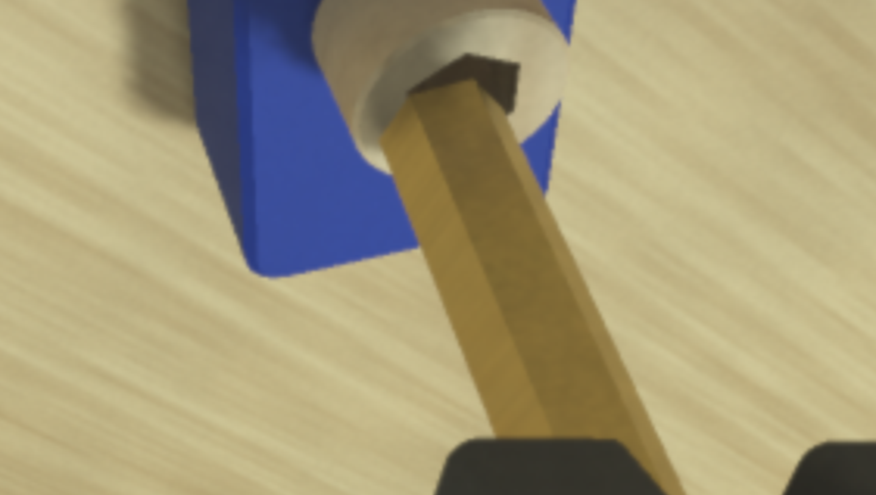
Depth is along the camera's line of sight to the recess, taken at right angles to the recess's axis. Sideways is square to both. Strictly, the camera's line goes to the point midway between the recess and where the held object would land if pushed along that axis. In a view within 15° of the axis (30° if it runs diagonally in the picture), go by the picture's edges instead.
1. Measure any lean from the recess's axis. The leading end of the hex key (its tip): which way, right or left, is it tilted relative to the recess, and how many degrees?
Right, 2°
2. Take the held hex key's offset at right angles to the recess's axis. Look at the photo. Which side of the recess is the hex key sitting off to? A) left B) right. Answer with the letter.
A
